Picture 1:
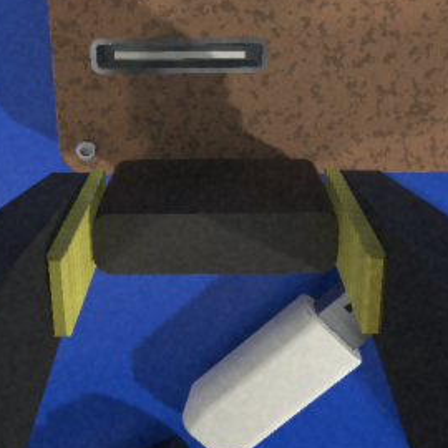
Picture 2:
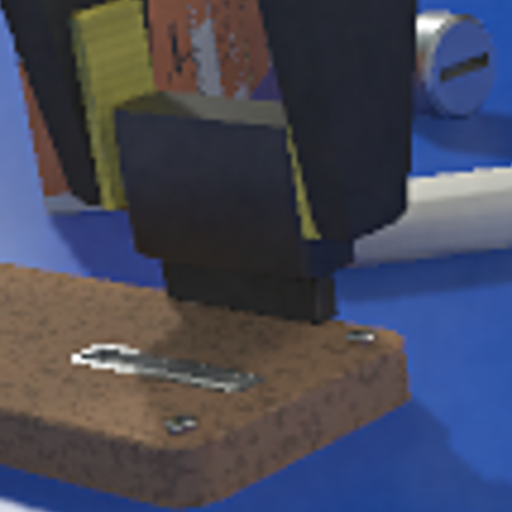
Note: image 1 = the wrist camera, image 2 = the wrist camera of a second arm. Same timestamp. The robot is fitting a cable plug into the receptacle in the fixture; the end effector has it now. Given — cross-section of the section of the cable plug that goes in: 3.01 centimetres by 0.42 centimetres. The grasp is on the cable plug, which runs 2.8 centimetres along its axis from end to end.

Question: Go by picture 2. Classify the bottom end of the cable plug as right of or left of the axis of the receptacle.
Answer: Right
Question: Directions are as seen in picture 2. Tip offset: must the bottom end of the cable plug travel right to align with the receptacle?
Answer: No
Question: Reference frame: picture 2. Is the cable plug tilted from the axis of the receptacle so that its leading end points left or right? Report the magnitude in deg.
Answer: 0°
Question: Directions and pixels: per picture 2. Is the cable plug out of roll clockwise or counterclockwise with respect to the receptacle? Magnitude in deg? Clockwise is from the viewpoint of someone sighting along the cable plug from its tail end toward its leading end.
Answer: 0°
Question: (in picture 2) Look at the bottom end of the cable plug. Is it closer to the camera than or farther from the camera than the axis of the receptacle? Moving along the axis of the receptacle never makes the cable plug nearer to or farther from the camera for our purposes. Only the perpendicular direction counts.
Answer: Farther
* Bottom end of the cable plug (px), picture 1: (215, 168)
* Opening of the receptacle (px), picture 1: (179, 55)
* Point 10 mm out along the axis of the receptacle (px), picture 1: (175, 67)
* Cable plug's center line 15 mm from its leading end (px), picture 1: (215, 204)
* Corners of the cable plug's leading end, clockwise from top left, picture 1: (136, 158), (293, 157), (293, 178), (137, 179)
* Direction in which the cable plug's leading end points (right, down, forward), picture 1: [0.00, -0.23, 0.97]
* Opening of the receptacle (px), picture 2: (166, 368)
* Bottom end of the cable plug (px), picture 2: (250, 307)
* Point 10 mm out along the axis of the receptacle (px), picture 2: (153, 294)
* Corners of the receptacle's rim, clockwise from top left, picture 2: (76, 358), (101, 347), (261, 379), (236, 391)
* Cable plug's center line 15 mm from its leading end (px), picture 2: (234, 201)
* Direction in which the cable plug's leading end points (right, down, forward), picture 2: [0.12, 0.90, 0.42]
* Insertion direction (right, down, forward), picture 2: [0.12, 0.90, 0.42]
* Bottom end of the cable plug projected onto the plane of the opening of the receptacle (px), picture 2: (250, 308)
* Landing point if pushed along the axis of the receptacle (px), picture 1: (215, 168)
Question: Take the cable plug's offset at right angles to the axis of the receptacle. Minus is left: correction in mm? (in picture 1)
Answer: -9 mm
